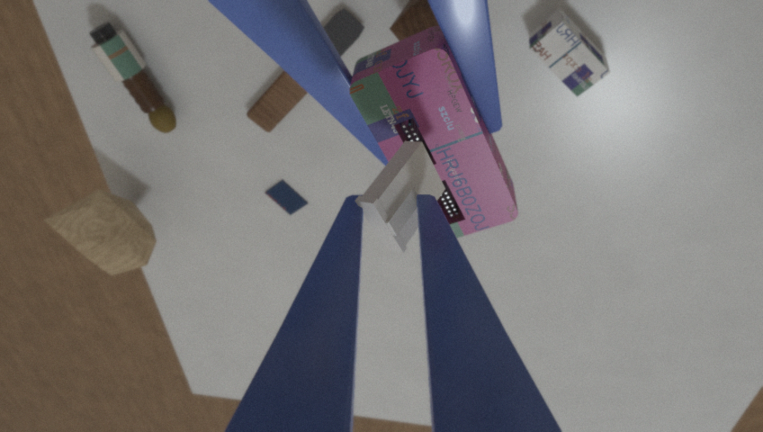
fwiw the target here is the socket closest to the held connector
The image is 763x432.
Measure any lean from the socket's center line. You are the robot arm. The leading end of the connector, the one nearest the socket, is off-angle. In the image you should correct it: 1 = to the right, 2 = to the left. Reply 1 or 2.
2
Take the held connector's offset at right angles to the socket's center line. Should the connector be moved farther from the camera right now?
Yes
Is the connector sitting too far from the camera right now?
No
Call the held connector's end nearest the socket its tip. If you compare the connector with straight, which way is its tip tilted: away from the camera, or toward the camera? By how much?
Toward the camera, 16 degrees
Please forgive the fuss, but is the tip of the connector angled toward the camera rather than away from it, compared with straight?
Yes
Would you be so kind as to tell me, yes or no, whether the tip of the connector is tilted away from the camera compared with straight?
No
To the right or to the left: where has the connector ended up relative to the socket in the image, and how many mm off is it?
To the right, 3.5 mm
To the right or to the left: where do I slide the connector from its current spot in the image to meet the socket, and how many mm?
To the left, 3.5 mm
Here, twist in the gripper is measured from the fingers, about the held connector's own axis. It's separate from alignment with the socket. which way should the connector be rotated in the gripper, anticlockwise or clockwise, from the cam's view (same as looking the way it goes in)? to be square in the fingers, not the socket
clockwise
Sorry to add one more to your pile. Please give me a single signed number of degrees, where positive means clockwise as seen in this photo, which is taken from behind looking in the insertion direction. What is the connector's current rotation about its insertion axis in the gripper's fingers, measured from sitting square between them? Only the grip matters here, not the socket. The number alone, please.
-29
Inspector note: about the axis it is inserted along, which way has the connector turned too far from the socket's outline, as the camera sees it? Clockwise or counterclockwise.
clockwise
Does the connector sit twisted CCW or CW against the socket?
It sits twisted 2° CW.
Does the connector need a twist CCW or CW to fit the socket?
It needs a 2° twist CCW.
